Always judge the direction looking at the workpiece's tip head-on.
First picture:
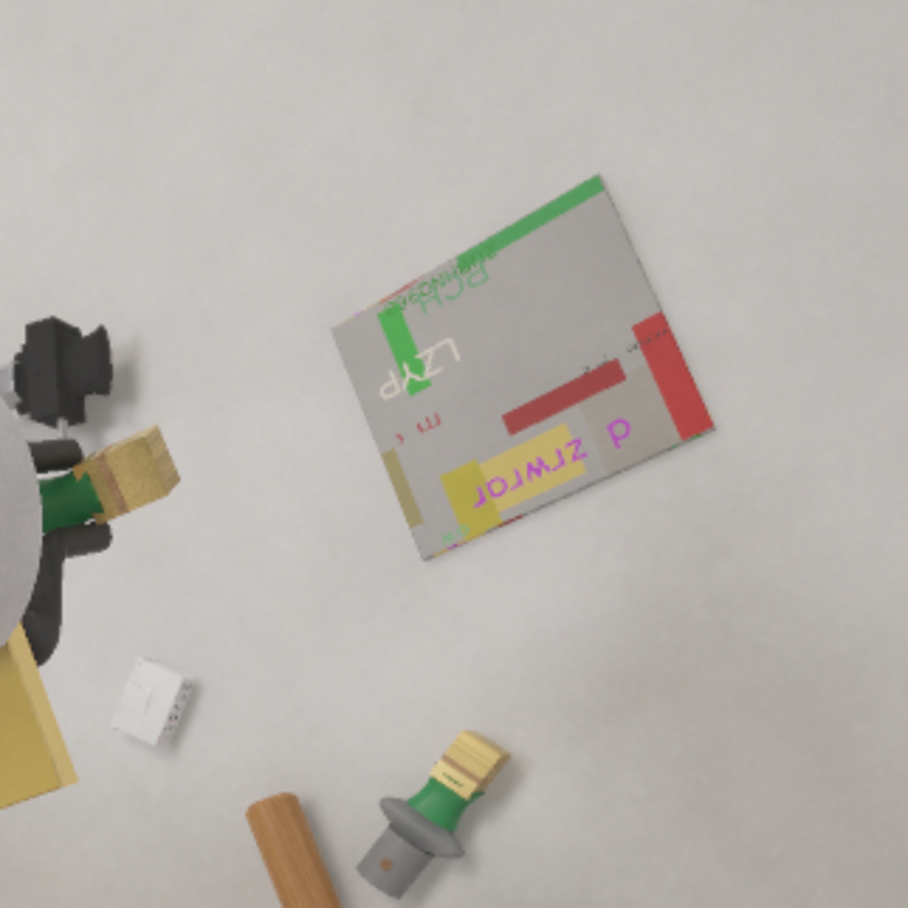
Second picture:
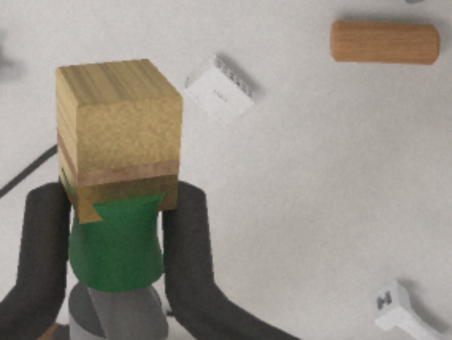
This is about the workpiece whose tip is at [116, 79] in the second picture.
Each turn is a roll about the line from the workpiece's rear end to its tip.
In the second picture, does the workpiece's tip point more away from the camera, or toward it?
toward
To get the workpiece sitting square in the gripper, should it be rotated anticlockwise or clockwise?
clockwise
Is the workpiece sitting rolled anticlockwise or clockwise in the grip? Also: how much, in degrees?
anticlockwise, 17°
